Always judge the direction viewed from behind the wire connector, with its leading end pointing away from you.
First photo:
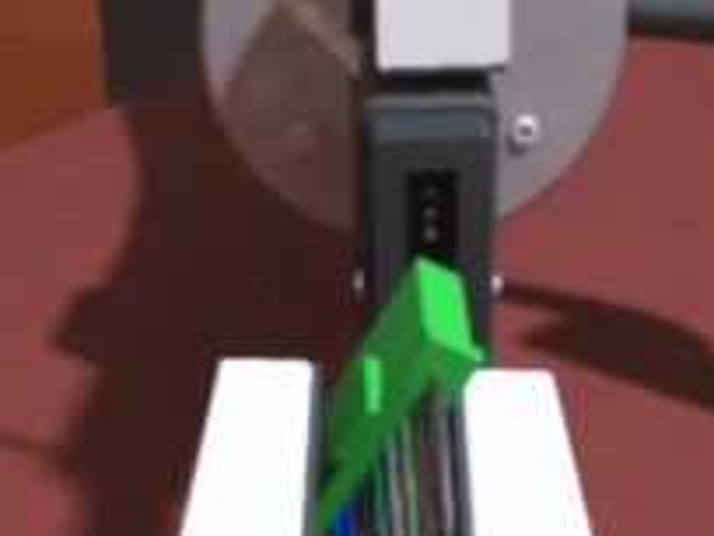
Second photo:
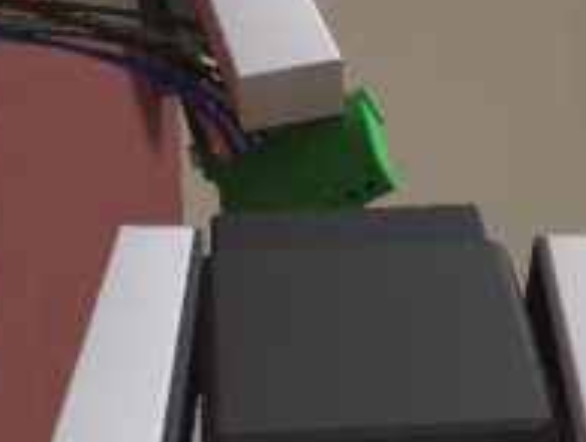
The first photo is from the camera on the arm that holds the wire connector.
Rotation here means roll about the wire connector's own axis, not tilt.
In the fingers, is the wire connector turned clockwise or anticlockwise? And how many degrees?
clockwise, 26 deg
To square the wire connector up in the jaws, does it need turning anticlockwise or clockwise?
anticlockwise
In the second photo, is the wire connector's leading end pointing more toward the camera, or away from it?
toward
